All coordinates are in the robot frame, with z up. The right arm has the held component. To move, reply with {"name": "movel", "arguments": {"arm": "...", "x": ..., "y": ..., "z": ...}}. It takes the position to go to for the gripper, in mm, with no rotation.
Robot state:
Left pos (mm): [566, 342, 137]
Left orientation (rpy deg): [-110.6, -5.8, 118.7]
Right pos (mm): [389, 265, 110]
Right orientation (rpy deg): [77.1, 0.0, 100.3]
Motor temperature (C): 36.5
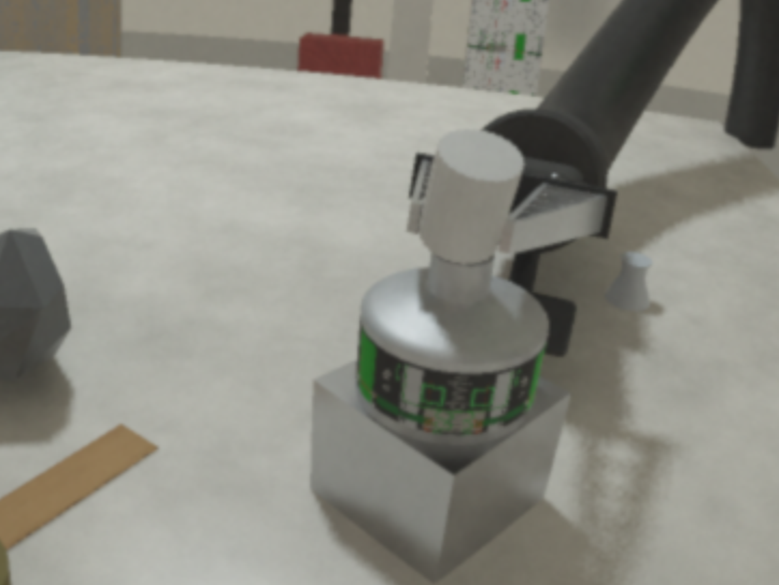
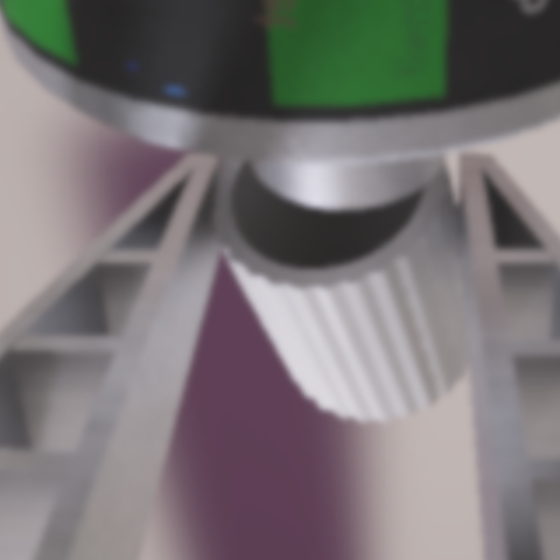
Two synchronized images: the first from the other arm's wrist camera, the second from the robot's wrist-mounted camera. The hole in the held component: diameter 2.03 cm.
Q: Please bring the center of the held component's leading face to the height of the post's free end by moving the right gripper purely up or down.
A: {"name": "movel", "arguments": {"arm": "right", "x": 389, "y": 265, "z": 106}}
